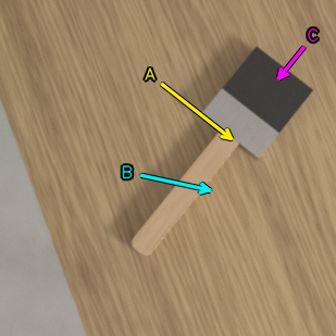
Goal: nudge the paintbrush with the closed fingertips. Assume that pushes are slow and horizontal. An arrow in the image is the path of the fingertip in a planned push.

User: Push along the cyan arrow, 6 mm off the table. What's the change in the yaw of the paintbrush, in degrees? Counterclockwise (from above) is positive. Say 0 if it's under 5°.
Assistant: 19

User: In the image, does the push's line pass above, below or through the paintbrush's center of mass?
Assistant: Below it

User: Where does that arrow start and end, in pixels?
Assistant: From (141, 175) to (209, 190)
